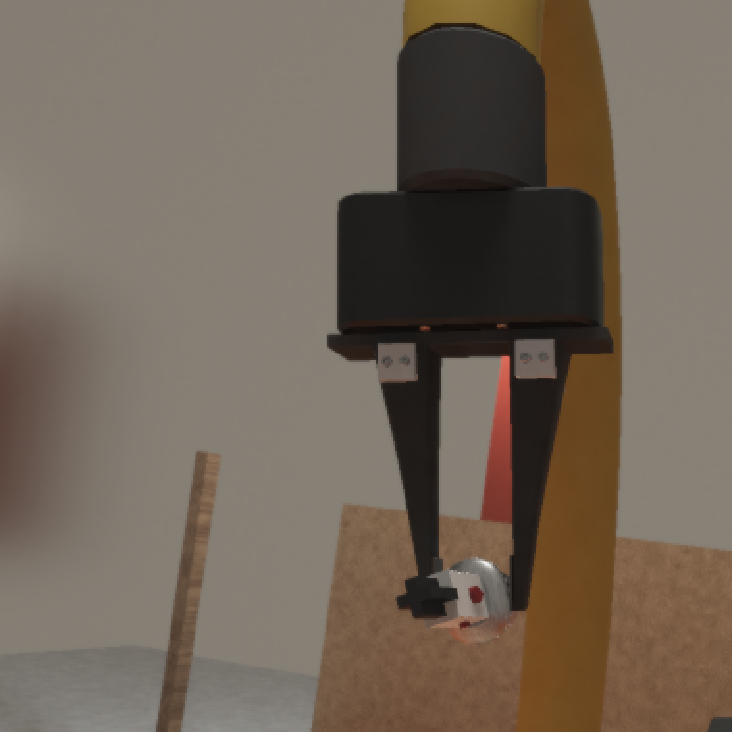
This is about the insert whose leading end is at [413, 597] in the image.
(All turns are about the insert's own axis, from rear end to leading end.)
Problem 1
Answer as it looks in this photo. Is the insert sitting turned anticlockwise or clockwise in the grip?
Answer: Anticlockwise
